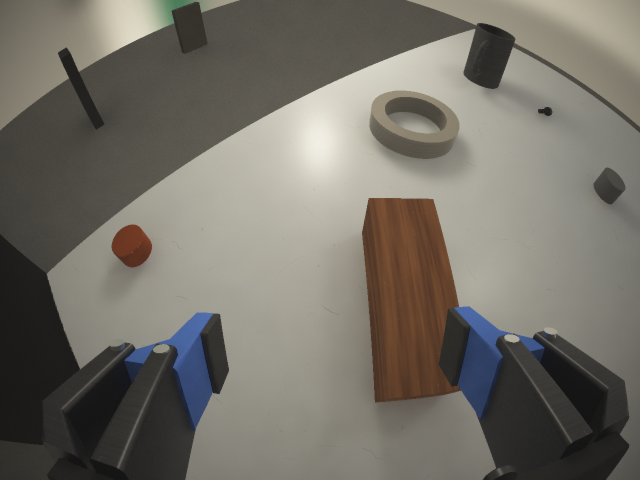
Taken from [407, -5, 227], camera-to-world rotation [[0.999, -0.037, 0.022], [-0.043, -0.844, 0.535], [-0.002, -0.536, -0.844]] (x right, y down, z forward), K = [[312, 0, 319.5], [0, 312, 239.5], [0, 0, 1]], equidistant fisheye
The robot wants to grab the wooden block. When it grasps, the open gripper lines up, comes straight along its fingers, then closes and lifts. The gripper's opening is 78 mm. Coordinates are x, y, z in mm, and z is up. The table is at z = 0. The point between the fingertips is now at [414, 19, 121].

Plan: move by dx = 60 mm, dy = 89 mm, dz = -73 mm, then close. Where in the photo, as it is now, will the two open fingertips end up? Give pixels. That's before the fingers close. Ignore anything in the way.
[352, 238] and [456, 236]

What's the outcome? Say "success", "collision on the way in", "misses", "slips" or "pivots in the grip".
success
